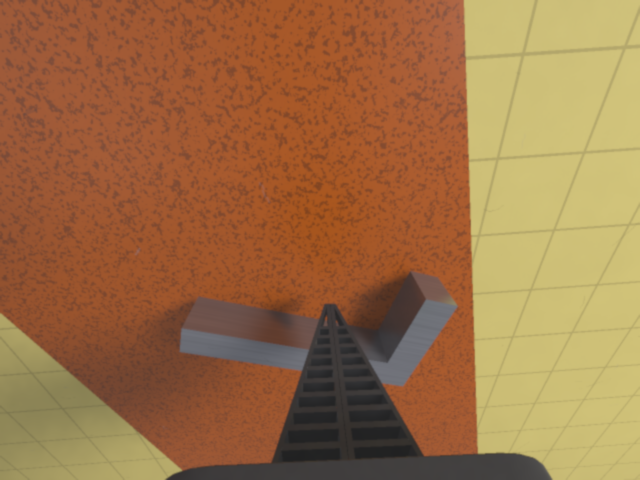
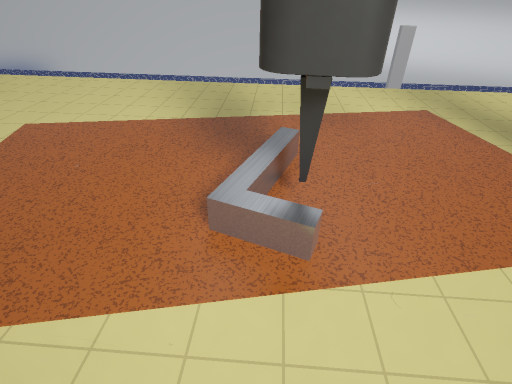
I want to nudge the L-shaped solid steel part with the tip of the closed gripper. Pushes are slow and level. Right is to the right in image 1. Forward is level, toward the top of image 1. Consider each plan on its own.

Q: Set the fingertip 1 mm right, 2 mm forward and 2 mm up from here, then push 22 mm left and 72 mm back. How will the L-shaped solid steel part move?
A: It slides, and turns counterclockwise by about 25° (seen from above).

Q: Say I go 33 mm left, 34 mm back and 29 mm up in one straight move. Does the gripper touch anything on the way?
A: No

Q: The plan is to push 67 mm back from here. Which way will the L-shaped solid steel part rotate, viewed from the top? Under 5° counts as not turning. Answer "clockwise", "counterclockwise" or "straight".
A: counterclockwise

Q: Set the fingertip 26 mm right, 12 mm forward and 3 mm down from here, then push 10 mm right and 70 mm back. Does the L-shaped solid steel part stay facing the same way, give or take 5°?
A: No.

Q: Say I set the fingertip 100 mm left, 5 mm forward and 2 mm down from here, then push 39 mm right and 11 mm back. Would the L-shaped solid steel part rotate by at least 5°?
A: No.

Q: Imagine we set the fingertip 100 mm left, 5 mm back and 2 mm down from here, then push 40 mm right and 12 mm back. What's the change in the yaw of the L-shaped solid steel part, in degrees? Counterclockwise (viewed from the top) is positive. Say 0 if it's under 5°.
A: 0

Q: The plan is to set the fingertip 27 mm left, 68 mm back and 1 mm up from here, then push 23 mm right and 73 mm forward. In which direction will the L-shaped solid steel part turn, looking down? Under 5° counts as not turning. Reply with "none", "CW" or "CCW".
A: CW

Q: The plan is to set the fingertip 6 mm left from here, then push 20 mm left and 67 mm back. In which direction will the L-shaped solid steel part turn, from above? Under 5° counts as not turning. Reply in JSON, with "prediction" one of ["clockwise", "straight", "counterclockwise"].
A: {"prediction": "counterclockwise"}

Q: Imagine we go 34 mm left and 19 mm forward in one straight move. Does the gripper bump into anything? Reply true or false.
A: false

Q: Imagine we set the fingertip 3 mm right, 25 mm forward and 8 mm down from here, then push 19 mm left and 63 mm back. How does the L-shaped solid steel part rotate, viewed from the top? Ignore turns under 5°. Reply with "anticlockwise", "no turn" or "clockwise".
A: anticlockwise

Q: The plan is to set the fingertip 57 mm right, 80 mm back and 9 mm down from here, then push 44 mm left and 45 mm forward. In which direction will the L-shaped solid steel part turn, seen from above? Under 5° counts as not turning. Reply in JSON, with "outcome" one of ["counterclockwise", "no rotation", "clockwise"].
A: {"outcome": "counterclockwise"}

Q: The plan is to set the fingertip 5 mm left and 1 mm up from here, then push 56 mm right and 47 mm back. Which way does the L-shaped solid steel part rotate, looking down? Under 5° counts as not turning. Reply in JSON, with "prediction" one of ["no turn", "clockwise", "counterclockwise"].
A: {"prediction": "clockwise"}

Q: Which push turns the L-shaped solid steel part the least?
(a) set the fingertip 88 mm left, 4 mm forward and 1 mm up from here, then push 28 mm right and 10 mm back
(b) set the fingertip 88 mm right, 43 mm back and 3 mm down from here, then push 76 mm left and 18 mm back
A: (a)

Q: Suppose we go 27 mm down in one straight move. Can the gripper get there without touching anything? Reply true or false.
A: false

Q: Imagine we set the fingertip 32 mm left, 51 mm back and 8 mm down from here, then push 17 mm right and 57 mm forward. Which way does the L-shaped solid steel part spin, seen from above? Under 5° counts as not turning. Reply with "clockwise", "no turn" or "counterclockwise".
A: clockwise

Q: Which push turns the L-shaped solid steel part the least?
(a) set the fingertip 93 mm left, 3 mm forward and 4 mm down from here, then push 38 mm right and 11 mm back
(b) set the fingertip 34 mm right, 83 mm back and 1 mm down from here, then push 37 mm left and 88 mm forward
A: (a)
